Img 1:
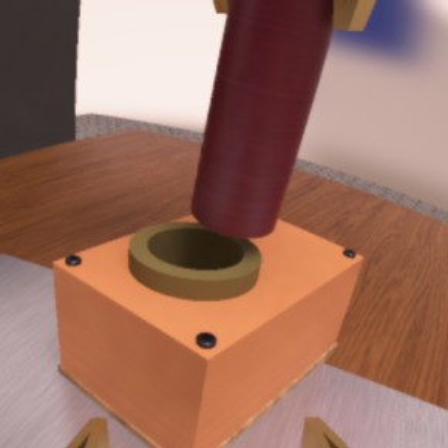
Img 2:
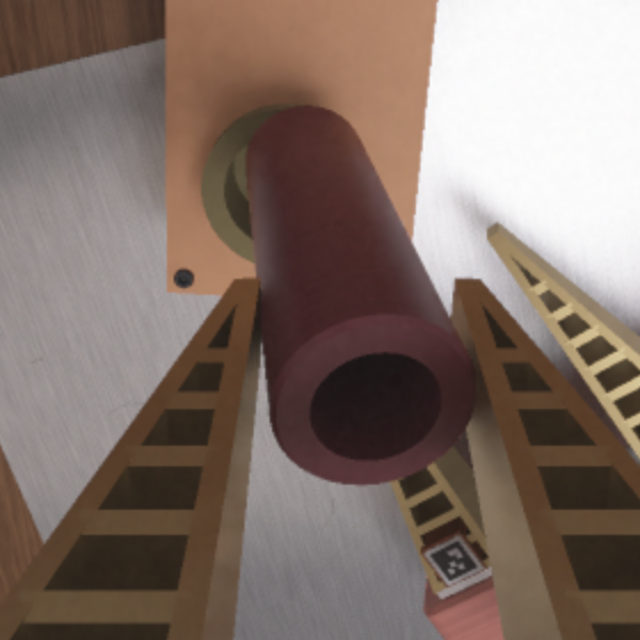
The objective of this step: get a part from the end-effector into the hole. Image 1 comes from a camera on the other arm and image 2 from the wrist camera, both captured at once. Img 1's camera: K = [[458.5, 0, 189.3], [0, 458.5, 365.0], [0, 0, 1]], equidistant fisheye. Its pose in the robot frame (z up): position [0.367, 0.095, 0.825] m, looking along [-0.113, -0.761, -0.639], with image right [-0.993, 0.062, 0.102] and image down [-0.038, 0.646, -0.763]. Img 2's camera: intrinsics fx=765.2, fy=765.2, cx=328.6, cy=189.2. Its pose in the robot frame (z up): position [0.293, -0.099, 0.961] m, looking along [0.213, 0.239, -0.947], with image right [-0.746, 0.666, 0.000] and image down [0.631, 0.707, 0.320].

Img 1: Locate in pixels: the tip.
(233, 214)
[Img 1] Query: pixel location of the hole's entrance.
(195, 247)
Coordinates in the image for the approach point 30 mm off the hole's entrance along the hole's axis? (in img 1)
(205, 167)
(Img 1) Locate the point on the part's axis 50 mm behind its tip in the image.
(265, 83)
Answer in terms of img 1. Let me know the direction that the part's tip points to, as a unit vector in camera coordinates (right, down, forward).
[-0.15, 0.65, 0.74]
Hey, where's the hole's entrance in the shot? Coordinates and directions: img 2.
(285, 192)
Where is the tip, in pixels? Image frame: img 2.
(305, 162)
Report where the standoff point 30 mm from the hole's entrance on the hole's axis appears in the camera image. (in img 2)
(279, 232)
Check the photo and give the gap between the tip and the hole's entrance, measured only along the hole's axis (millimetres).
12 mm
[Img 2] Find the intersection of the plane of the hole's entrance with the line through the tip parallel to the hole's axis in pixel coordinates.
(306, 150)
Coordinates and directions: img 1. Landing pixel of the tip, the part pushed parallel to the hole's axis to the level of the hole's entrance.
(228, 243)
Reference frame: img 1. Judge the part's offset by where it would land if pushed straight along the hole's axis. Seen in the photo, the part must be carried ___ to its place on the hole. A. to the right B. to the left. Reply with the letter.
B
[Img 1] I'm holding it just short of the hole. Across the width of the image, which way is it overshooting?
To the right.
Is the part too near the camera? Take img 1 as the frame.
No
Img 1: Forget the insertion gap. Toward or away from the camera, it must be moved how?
Toward the camera
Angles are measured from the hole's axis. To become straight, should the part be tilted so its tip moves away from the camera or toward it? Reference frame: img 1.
It should be tilted so its tip moves toward the camera.
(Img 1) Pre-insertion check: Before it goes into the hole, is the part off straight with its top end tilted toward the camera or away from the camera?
Its top end is tilted 9° toward the camera.
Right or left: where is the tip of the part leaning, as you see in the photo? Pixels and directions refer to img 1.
left
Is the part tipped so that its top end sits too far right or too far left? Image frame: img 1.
right
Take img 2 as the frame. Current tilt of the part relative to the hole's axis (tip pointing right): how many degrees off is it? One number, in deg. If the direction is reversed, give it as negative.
-8
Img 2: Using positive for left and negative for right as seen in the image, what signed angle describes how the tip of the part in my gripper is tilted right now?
8°
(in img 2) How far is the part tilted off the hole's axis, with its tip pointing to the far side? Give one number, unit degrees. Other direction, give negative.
-4
